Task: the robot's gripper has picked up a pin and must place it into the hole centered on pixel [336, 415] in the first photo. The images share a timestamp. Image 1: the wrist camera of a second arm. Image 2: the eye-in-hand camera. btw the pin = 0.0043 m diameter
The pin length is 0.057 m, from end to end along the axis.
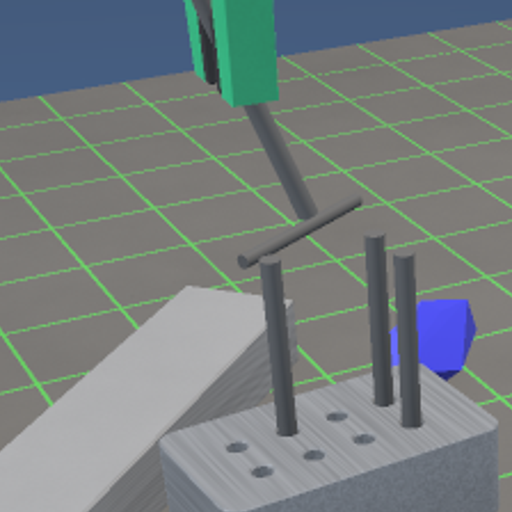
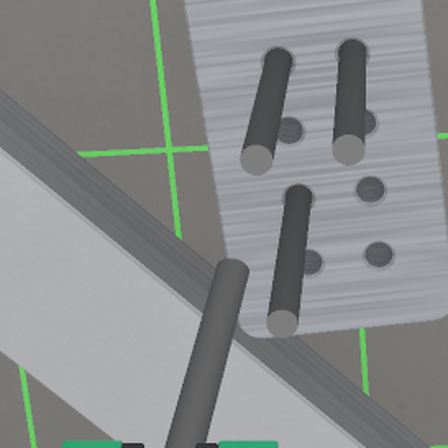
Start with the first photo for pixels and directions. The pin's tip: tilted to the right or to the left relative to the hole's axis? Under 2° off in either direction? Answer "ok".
right

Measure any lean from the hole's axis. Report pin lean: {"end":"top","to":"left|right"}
{"end":"top","to":"left"}

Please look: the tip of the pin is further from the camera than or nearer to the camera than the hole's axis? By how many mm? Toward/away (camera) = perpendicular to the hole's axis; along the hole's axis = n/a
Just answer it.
further, 3.8 mm

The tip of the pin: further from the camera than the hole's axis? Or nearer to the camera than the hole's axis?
further

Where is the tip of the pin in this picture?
(308, 215)

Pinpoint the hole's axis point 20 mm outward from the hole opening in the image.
(329, 331)

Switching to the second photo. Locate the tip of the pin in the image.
(232, 269)

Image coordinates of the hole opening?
(288, 131)

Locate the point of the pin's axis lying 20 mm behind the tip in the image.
(197, 401)

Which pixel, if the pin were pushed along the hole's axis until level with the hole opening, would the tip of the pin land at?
(262, 137)

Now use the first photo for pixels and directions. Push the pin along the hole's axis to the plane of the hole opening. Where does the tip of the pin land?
(325, 407)

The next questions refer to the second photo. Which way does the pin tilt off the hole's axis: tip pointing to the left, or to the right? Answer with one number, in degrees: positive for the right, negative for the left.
3

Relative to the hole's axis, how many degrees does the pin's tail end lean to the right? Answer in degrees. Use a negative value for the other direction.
-3
